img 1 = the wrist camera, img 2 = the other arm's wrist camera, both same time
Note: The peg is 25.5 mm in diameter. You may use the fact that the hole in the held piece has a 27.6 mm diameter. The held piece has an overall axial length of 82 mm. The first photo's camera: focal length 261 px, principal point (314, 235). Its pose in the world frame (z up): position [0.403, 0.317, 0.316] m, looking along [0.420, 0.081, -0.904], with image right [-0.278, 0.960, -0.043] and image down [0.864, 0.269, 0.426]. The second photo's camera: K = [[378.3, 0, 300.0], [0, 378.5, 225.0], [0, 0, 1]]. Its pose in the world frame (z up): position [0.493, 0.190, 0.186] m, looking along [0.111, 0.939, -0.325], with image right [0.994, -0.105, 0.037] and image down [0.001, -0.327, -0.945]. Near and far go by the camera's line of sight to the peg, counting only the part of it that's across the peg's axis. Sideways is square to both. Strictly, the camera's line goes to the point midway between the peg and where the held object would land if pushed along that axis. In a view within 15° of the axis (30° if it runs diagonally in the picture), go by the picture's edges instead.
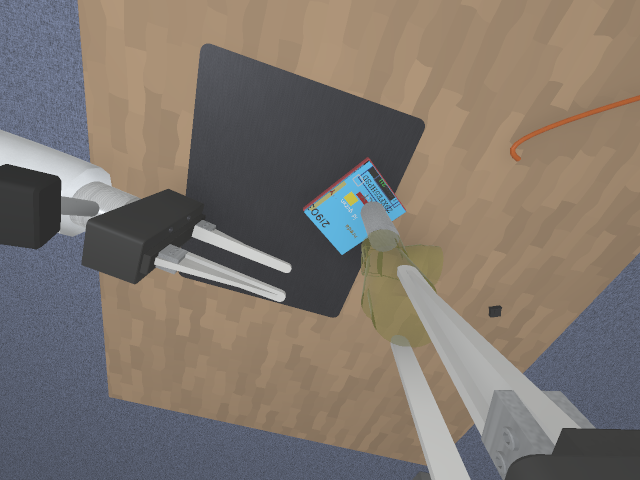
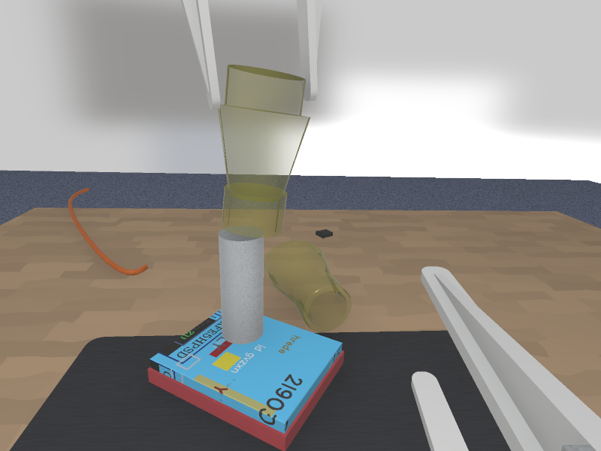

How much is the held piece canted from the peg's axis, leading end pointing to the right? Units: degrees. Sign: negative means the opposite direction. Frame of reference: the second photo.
-6
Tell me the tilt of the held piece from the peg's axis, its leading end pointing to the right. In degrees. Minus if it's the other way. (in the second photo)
-6
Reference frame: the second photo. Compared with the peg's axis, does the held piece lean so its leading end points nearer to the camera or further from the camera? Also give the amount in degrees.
nearer, 1°
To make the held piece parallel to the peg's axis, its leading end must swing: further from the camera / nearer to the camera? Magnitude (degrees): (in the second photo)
further, 1°
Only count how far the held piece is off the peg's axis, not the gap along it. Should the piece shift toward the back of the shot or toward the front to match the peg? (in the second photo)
Toward the back
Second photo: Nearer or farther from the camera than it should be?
nearer
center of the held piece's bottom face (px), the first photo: (381, 246)
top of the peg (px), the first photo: (384, 238)
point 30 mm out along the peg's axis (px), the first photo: (392, 256)
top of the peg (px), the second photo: (241, 233)
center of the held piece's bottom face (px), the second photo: (252, 227)
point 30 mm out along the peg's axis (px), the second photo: (240, 181)
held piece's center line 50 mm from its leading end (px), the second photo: (261, 138)
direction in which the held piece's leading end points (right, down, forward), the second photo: [-0.14, 0.95, 0.29]
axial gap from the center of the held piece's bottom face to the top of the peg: 3.7 mm
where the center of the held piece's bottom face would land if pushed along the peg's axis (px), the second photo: (252, 233)
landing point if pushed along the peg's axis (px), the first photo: (380, 244)
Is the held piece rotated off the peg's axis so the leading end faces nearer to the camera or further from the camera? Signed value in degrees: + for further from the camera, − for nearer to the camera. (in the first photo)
-5
